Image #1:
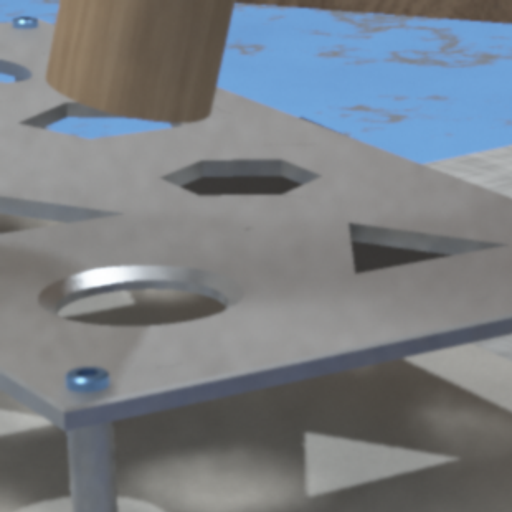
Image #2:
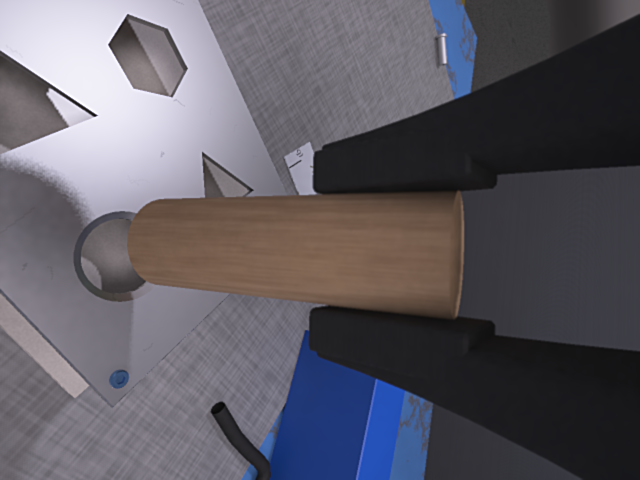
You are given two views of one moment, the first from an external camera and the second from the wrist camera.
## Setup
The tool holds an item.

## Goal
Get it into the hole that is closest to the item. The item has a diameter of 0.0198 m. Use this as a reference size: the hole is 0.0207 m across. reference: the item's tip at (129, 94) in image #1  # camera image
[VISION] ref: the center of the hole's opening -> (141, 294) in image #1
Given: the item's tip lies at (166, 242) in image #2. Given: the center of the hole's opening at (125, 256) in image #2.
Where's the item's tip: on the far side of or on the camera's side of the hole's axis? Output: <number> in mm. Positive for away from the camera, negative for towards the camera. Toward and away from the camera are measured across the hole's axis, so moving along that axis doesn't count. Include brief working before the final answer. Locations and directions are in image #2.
Image #2: tip at (166, 242), hole at (125, 256)
Image #1: tip at (129, 94), hole at (141, 294)
Let g be the gap along the axis, d the offset away from image #2's camera, and s the offset downward in image #2
s ≈ -3.9 mm
In image #2 it looks 8.0 mm out along the axis: 0.38 g + 0.92 d + 0.04 s = 8.0
In image #1 it looks 24.2 mm out along the axis: 0.95 g - 0.06 d - 0.29 s = 24.2
Solving: g = 24.2 mm, d = -1.1 mm
Answer: -1.1

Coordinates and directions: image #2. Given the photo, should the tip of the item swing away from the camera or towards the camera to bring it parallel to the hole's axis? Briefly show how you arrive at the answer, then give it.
If it were straight, the item would be seen about 28° from end-on
It's seen about 41° from end-on
Its rear end leans 41 - 28 = 13° away from the camera, so its tip points towards the camera
Answer: away
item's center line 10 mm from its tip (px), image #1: (145, 14)
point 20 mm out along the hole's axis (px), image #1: (134, 135)
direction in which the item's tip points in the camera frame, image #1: [-0.27, 0.90, 0.33]
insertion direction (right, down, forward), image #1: [-0.03, 0.94, 0.34]
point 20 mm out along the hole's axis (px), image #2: (161, 258)
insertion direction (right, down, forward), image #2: [-0.77, 0.00, 0.64]
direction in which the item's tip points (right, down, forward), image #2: [-0.90, -0.03, 0.44]
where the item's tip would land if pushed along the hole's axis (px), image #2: (121, 241)
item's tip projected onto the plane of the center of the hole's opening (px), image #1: (138, 285)

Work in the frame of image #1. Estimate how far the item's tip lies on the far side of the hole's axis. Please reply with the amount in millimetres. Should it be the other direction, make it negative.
4.1

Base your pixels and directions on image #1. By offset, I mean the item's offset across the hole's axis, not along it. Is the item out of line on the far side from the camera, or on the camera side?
On the far side from the camera, 4.1 mm.

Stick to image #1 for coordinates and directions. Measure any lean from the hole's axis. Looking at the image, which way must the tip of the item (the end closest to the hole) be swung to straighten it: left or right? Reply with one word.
right

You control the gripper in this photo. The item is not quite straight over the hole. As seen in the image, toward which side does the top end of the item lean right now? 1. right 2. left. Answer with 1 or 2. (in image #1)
1
